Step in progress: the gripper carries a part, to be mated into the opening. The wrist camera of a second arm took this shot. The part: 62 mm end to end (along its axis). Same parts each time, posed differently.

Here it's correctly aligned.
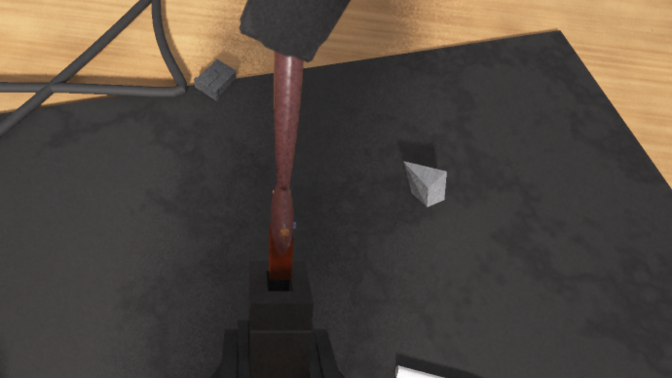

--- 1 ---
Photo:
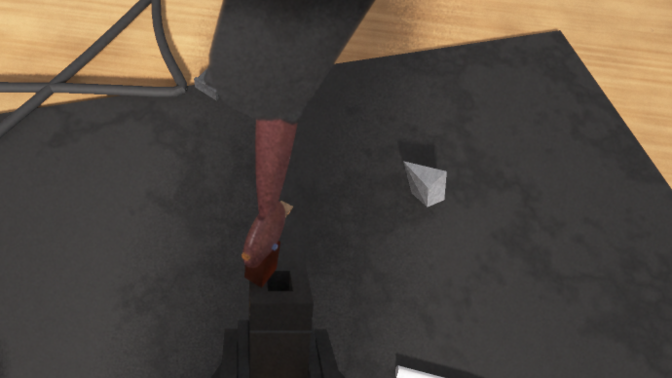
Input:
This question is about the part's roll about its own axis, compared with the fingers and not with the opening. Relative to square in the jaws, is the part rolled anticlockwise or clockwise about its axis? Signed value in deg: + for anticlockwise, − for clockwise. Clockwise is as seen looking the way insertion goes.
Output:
-22.6

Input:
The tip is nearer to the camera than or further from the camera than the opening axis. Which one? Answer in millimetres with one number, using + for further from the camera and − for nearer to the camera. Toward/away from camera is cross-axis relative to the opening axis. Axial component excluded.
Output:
+0.3

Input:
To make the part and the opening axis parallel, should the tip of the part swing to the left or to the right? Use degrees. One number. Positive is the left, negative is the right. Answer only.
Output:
-3.4

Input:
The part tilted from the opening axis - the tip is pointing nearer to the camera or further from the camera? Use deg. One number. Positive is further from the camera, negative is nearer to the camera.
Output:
+19.1

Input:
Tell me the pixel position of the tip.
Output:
[260, 273]

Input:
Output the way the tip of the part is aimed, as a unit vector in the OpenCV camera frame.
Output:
[-0.04, 0.71, 0.70]

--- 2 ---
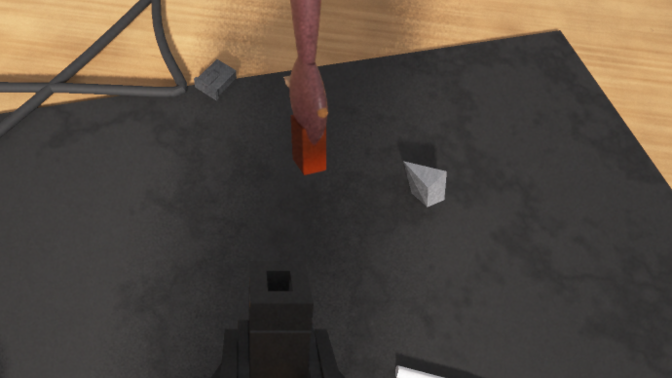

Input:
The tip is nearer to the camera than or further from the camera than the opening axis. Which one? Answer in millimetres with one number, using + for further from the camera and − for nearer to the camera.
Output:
+0.5

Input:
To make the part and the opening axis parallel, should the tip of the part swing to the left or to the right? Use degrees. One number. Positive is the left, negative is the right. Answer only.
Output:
+4.5

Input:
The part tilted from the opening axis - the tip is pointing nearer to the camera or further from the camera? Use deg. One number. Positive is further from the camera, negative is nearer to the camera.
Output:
+9.0

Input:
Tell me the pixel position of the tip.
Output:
[309, 165]

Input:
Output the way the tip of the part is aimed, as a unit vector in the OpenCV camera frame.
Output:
[0.10, 0.83, 0.55]

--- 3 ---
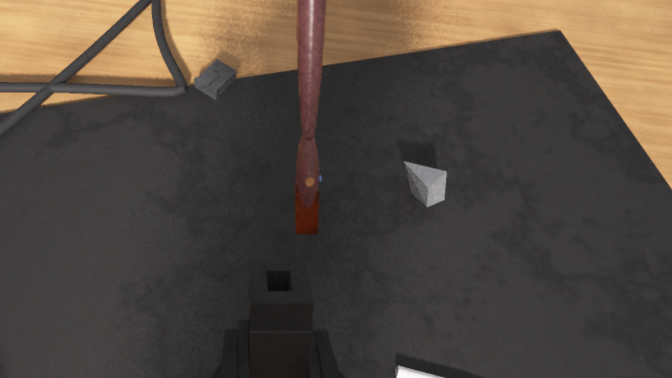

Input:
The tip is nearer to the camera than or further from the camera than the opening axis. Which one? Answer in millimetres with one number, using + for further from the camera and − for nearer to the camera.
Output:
+3.4

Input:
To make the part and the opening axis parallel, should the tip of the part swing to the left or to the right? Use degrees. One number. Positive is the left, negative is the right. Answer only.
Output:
+2.3

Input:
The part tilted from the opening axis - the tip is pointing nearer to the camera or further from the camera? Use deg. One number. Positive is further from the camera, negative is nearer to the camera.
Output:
+0.6

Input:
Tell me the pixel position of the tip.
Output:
[306, 226]

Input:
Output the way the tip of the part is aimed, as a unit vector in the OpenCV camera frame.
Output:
[0.04, 0.90, 0.43]

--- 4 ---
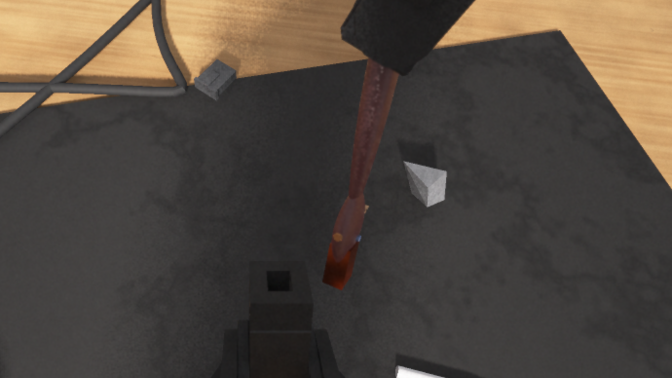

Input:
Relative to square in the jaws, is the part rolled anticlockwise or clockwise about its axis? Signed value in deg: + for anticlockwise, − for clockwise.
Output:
-20.4

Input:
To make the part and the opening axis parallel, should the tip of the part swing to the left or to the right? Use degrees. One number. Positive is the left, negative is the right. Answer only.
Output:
-5.3

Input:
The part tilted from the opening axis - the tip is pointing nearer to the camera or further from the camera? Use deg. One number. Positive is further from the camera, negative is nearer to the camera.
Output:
-2.1

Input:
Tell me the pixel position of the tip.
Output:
[336, 279]

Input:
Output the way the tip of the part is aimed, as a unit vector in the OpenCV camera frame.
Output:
[-0.10, 0.91, 0.41]

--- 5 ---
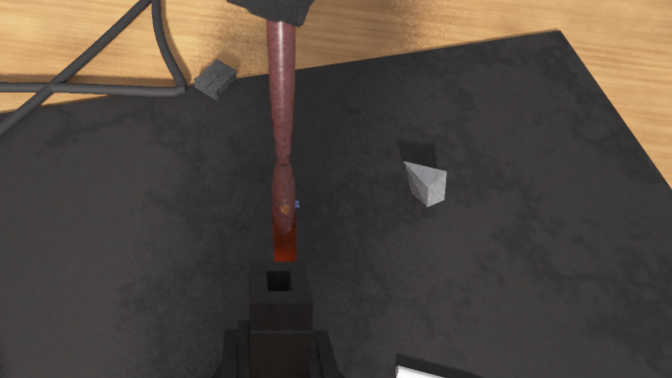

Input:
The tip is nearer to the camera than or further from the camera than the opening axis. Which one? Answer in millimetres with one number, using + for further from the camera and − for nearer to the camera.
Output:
-1.0

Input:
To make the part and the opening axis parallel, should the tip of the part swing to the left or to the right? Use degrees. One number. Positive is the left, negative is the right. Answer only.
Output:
+3.1

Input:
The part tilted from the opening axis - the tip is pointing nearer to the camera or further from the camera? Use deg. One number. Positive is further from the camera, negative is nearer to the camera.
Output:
-0.7

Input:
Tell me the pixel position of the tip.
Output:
[284, 253]

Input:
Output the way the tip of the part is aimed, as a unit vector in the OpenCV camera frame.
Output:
[0.05, 0.91, 0.41]
